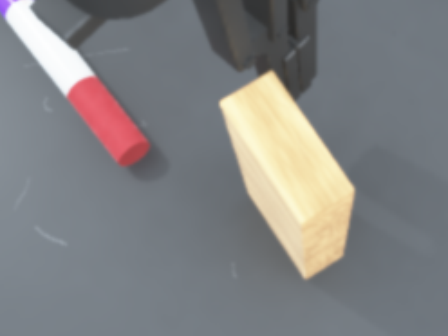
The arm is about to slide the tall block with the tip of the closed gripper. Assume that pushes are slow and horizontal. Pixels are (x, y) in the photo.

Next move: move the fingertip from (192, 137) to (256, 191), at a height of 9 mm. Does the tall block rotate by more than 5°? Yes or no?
No
